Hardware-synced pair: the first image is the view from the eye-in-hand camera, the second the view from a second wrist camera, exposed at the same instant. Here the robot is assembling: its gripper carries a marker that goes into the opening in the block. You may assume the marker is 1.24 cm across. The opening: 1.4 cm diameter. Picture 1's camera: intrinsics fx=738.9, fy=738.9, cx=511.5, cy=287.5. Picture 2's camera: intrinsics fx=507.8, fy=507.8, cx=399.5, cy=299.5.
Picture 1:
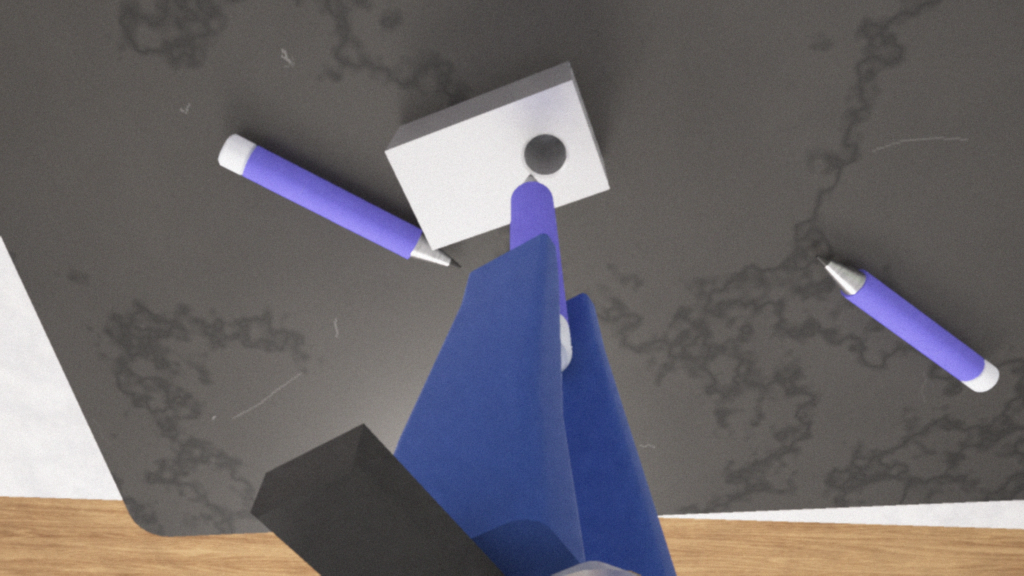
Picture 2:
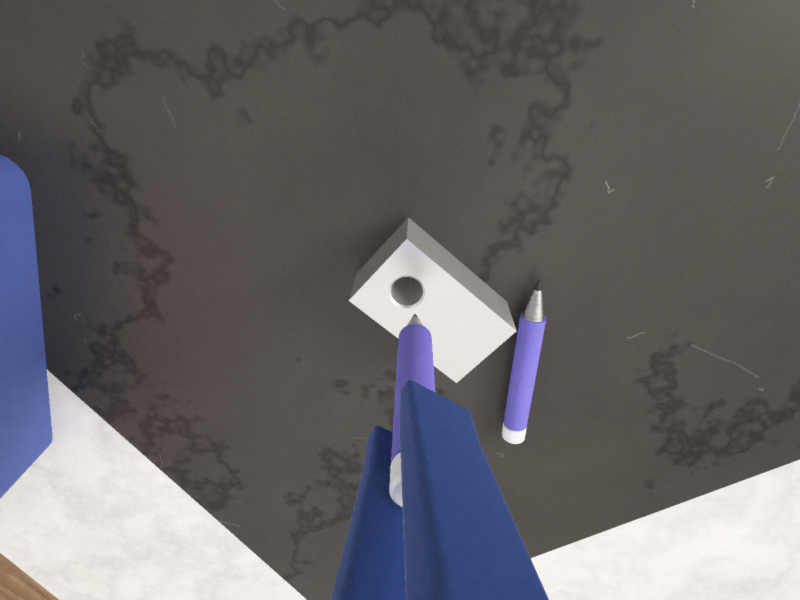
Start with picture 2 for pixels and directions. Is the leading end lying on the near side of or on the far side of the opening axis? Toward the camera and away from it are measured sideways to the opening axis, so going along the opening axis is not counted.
Far side
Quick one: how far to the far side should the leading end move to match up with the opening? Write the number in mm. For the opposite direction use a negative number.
-3
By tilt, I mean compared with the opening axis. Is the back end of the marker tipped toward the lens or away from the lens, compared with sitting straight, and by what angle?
Toward the lens, 3°
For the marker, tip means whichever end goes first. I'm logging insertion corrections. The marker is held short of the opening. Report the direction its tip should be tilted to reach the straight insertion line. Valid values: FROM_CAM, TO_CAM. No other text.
TO_CAM
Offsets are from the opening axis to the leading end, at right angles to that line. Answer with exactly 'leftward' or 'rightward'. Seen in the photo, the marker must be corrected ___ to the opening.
leftward
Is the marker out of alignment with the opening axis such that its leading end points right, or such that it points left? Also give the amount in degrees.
Left, 1 deg
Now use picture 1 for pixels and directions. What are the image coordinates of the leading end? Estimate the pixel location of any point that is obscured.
(530, 176)
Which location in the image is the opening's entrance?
(545, 155)
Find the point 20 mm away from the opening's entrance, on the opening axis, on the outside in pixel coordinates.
(545, 176)
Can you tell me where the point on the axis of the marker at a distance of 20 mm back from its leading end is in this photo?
(531, 202)
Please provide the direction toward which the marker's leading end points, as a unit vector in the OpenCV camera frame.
[0.00, -0.50, 0.86]
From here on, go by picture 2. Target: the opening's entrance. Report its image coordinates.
(406, 292)
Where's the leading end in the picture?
(415, 315)
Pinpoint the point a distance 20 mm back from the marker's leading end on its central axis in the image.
(415, 338)
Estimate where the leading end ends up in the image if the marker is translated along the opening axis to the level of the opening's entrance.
(415, 299)
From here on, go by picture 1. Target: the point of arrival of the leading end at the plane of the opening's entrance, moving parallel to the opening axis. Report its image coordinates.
(531, 160)
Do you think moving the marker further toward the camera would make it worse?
No
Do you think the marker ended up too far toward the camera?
No
